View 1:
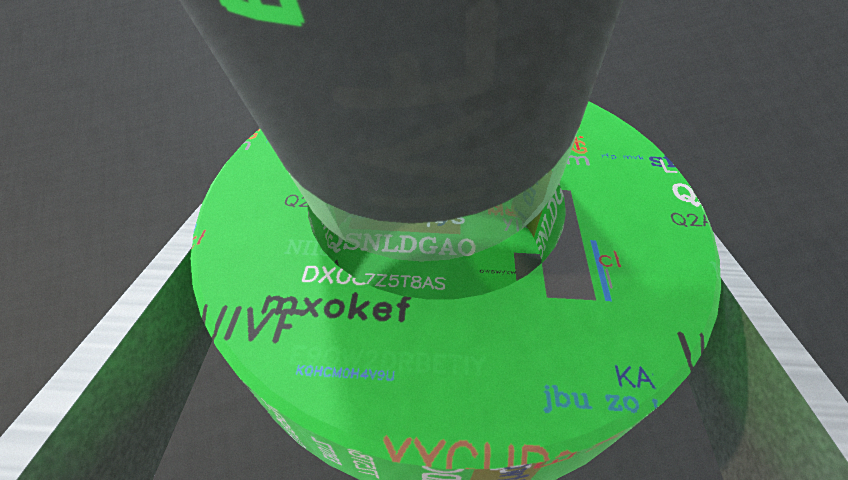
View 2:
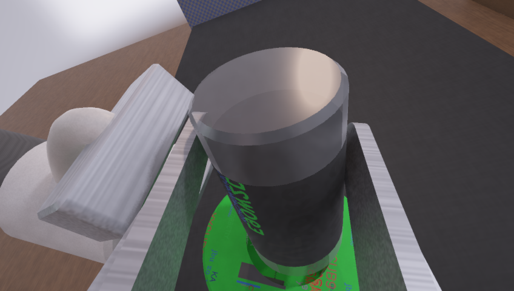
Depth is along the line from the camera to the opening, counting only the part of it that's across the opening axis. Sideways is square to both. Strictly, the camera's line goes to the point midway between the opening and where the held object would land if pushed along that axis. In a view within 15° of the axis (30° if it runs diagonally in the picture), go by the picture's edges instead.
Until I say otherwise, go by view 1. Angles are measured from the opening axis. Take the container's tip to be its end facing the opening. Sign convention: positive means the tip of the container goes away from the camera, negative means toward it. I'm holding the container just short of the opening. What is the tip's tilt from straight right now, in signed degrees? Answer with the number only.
14
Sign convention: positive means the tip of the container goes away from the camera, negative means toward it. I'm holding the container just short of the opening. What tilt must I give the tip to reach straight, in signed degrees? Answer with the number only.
-14
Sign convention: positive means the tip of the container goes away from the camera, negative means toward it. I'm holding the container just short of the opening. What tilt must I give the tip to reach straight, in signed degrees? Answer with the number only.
-14
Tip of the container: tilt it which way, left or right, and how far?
5° to the left
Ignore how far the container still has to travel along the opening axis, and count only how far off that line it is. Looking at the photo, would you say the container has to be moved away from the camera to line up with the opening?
No
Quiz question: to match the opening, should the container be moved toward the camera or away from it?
Toward it
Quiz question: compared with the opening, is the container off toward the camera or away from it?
Away from it
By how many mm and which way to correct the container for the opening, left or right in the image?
1.6 mm right
